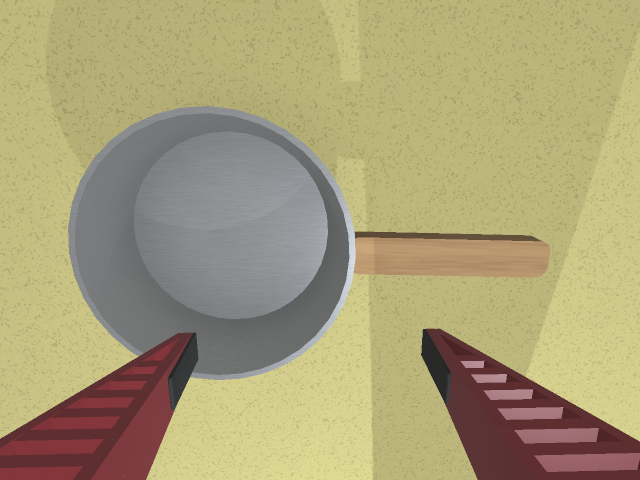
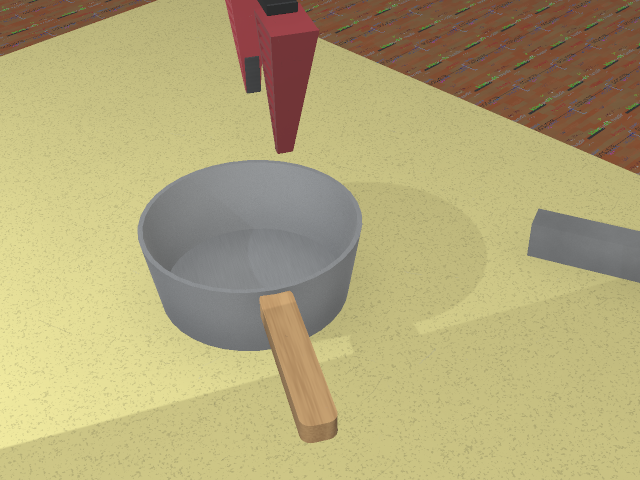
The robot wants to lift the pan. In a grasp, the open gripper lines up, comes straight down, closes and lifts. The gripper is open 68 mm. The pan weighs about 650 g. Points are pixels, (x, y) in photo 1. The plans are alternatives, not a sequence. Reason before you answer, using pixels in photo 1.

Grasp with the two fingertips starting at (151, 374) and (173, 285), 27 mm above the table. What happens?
Way in: clear.
The fingers overlap it by 34 mm from their tips.
Width at the pads: 12 mm
Once gripped, the pads press on it about 10° from head-on.
Weight: about 650 g
Center of mass: (237, 237), 79 mm horizontally from the middle of where it's gripped
That's more twist than the pads can resist.
Answer: It swings in the fingers, since they grip too far from its center of mass.

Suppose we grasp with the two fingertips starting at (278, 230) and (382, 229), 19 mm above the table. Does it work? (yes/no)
Way in: a finger hits the pan at (394, 252).
Answer: no
